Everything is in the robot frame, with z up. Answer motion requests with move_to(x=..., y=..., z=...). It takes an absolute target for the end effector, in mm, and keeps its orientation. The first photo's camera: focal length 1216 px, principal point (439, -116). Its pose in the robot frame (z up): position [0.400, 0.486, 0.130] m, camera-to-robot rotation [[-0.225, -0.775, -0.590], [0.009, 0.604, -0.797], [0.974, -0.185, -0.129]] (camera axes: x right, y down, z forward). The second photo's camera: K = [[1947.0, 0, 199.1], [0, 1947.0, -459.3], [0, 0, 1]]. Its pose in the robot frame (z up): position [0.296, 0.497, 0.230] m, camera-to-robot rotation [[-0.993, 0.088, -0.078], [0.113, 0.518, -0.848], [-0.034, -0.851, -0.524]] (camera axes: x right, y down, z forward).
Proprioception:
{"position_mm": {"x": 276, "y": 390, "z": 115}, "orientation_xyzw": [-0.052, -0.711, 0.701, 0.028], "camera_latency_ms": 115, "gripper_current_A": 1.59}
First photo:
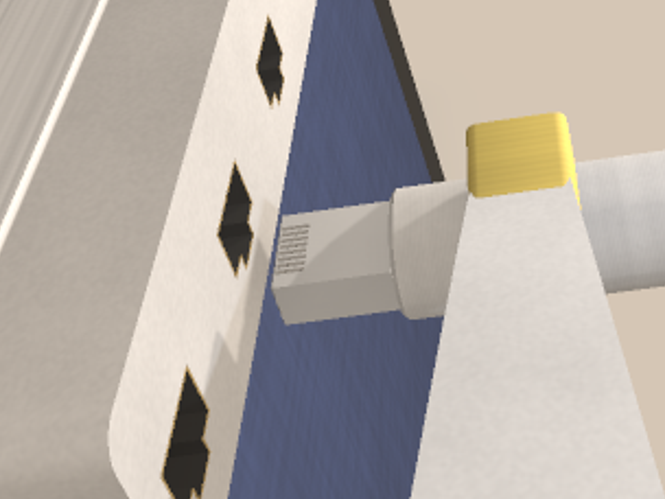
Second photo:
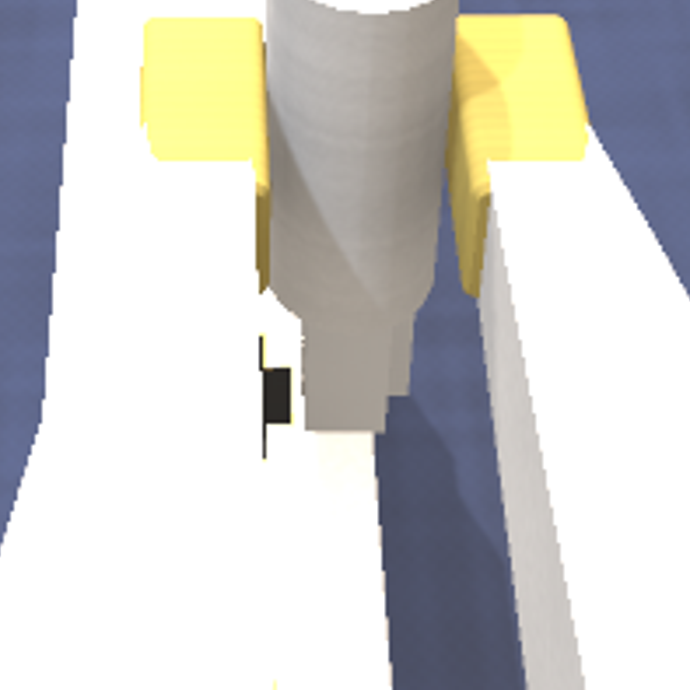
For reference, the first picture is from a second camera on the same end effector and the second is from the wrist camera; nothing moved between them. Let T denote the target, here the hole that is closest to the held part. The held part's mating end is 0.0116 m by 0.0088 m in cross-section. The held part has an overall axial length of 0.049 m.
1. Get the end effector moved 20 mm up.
move_to(x=276, y=390, z=135)
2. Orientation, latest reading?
[-0.052, -0.711, 0.701, 0.028]
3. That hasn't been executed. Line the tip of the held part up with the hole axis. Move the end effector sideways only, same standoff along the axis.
move_to(x=286, y=389, z=115)
